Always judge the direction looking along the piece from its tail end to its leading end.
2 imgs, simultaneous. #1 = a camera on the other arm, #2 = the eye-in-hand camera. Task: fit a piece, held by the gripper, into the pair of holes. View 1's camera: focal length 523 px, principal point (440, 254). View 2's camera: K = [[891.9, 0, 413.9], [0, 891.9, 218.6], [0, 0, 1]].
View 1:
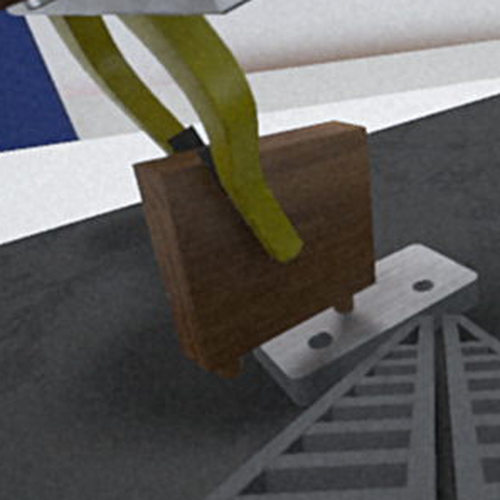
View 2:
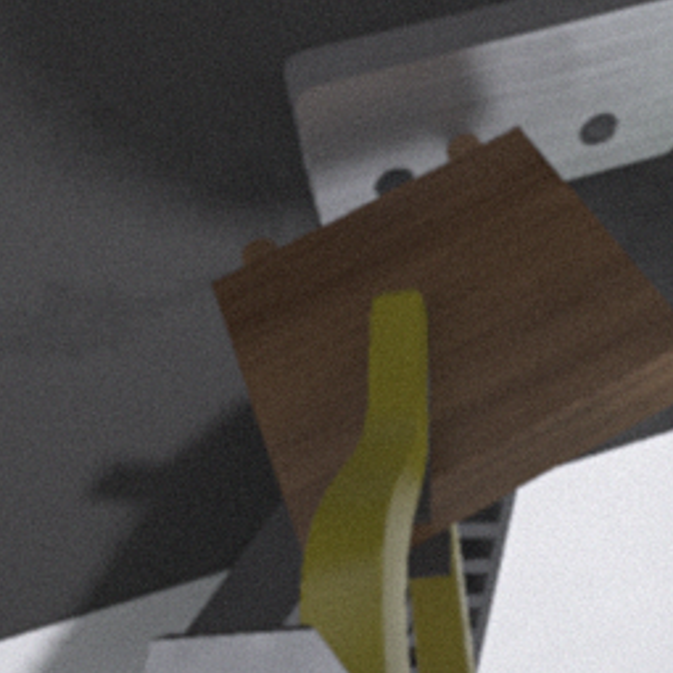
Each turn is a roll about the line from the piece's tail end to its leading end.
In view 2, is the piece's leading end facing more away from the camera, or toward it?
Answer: Away

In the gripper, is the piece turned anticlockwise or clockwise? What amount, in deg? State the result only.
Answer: Anticlockwise, 5°

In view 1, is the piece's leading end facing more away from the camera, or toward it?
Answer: Away
